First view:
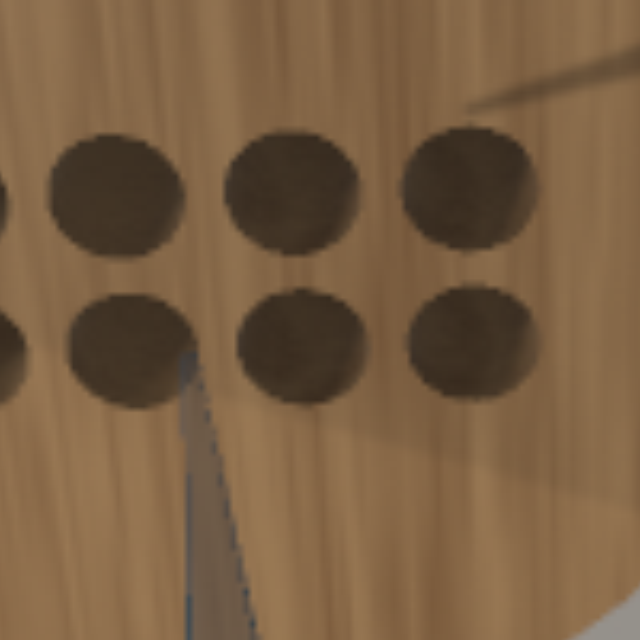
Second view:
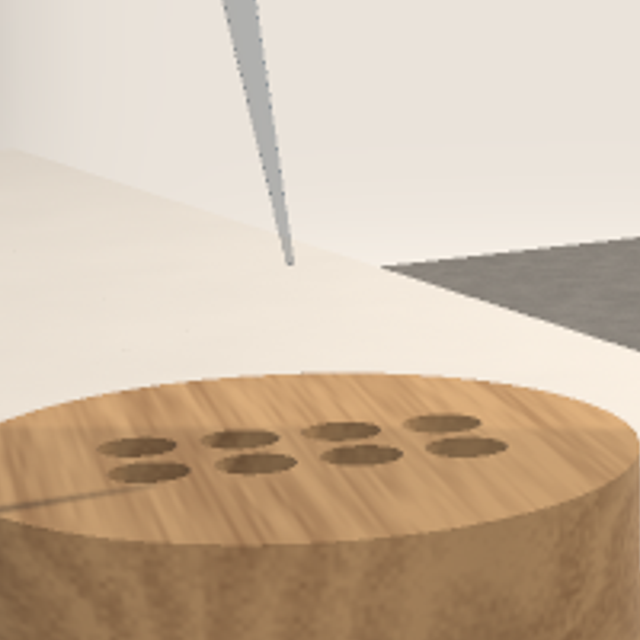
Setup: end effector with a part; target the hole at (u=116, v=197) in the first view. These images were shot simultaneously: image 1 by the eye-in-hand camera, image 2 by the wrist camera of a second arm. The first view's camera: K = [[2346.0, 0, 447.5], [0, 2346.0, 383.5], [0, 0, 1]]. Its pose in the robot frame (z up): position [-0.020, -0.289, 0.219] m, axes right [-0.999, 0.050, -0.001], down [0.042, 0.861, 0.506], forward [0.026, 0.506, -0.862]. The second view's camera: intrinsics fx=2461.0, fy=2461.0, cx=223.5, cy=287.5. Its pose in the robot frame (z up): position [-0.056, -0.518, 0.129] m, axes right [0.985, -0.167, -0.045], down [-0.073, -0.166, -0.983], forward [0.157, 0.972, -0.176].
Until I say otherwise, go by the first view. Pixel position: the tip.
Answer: [190, 357]

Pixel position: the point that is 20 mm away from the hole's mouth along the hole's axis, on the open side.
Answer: [82, 317]

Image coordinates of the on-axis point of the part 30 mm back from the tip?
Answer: [218, 600]

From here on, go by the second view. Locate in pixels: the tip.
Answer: [290, 264]

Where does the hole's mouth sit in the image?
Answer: [361, 455]

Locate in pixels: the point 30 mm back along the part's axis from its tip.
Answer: [246, 38]

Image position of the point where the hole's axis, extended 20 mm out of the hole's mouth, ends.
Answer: [356, 307]

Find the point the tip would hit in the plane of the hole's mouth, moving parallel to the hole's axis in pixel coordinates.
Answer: [298, 460]

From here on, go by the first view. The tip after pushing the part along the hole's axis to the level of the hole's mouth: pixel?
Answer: [221, 194]

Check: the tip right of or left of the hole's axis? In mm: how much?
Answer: right, 8.1 mm

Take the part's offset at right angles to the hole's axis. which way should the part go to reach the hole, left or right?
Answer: left

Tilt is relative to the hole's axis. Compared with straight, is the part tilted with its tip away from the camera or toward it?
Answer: It's tilted with its tip away from the camera.

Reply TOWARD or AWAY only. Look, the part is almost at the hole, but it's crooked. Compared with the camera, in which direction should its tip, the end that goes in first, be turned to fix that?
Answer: TOWARD

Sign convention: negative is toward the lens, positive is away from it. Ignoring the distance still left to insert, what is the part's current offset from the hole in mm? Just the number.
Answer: -2.5

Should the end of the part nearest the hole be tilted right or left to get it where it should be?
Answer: right
